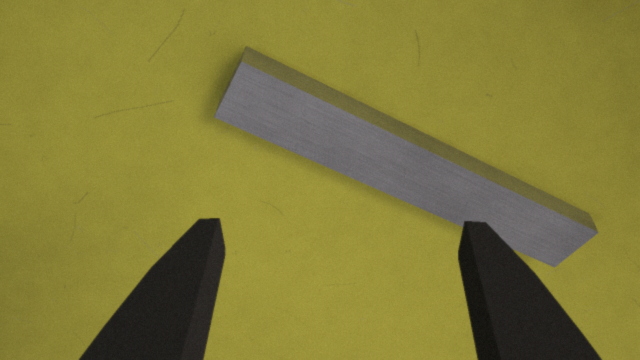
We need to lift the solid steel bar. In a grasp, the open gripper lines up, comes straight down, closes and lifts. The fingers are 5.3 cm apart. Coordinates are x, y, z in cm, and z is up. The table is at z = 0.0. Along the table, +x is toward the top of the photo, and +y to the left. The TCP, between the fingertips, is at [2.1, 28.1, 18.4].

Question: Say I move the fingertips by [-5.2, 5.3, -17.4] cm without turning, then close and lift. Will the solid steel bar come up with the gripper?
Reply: No
